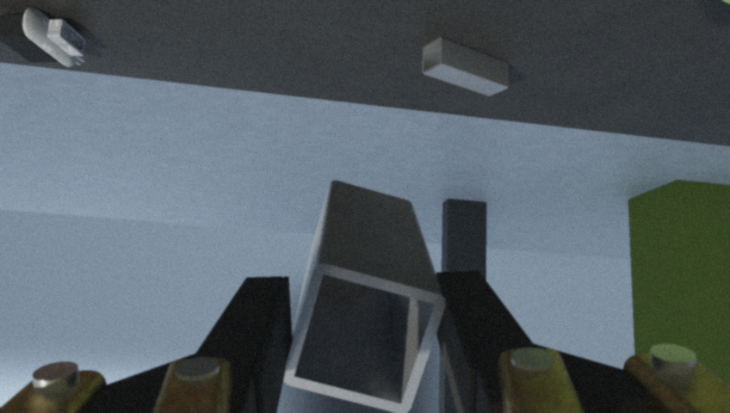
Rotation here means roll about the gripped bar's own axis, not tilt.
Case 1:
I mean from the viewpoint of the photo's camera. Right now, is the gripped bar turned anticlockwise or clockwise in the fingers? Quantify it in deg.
18 deg clockwise
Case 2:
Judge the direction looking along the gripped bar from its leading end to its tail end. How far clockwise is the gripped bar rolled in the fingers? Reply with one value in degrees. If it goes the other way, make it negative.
-18
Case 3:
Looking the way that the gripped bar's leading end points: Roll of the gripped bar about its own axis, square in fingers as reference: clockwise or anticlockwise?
clockwise
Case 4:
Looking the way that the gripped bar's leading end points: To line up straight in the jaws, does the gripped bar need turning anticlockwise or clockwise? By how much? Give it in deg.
18 deg anticlockwise
